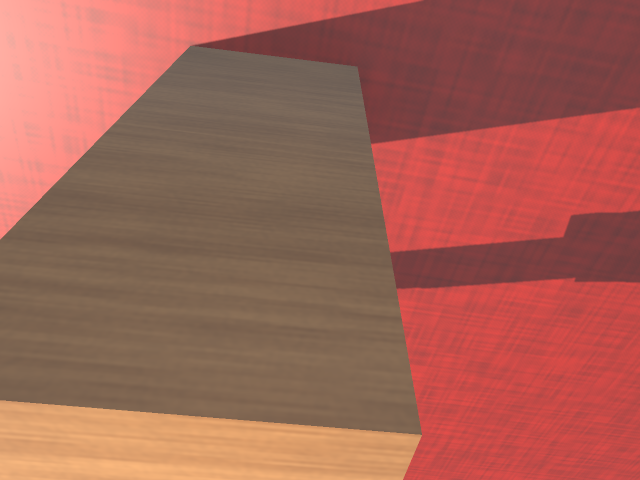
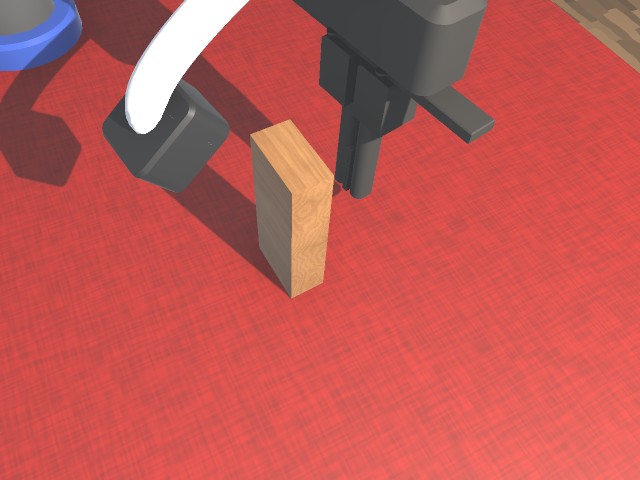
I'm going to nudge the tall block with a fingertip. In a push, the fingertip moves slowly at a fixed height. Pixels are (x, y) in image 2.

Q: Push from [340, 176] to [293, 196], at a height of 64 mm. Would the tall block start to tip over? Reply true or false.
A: true
